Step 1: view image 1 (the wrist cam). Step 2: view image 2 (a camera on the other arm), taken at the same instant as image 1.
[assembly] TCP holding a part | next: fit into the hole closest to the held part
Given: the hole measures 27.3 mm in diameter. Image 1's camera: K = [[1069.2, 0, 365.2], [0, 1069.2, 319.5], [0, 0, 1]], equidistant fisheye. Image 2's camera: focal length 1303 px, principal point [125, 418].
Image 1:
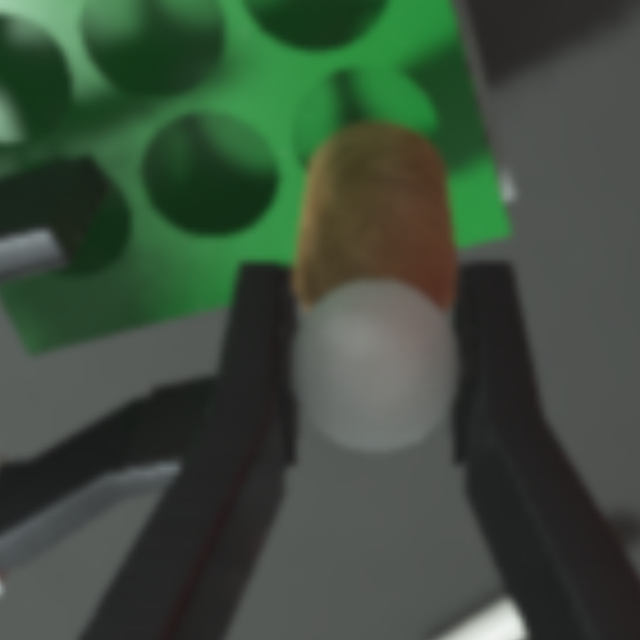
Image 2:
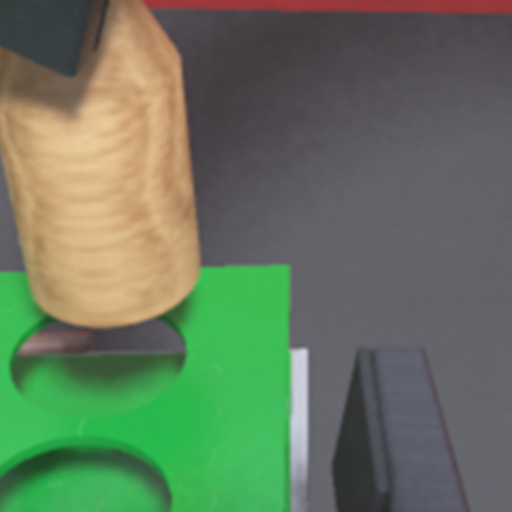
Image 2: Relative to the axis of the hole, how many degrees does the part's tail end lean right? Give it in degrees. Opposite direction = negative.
-1

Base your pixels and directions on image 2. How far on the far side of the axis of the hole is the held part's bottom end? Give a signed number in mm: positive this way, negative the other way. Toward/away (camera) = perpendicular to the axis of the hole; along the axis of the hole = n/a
0.3

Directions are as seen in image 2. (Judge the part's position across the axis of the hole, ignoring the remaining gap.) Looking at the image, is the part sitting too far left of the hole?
No

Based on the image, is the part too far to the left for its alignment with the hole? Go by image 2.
No
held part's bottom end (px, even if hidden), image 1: [377, 185]
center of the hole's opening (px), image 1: [364, 133]
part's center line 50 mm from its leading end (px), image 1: [375, 341]
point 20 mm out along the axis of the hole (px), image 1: [364, 179]
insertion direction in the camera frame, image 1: [0.00, -0.54, 0.84]
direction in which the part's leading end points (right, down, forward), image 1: [0.01, -0.53, 0.85]
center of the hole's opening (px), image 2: [97, 356]
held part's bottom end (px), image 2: [115, 273]
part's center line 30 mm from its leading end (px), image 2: [85, 89]
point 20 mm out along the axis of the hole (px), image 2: [80, 249]
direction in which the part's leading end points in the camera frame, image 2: [0.12, 0.72, 0.69]
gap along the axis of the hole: 14.7 mm
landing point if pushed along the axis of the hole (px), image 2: [125, 351]
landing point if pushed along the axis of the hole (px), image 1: [376, 151]

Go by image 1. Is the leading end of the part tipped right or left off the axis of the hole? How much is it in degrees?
right, 1°

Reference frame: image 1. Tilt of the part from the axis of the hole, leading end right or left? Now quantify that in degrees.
right, 1°
